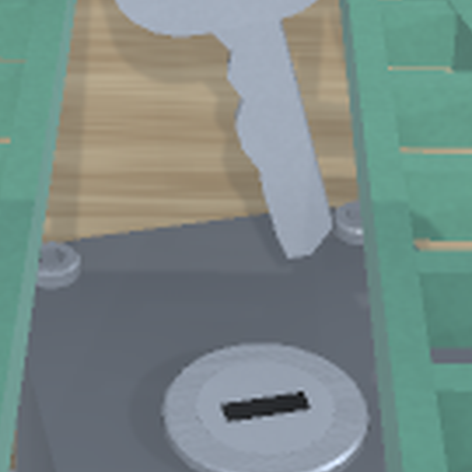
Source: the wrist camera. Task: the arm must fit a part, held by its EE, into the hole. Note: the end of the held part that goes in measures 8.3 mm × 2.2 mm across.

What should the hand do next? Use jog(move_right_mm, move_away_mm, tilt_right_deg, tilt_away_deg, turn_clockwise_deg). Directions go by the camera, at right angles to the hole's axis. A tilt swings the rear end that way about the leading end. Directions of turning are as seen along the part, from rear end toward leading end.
jog(-2.9, -14.2, 14, 3, -15)
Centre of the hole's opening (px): x=265, y=407
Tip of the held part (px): x=299, y=250
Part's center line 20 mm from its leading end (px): x=259, y=99
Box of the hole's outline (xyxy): [219, 391, 311, 422]
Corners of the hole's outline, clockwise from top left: x=219, y=404, x=303, y=391, x=311, y=409, x=227, y=422
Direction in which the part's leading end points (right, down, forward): [0.23, 0.86, 0.45]
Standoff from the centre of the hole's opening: 10 mm
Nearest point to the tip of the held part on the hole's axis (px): x=268, y=332
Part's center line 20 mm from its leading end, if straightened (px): x=306, y=90
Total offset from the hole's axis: 14 mm
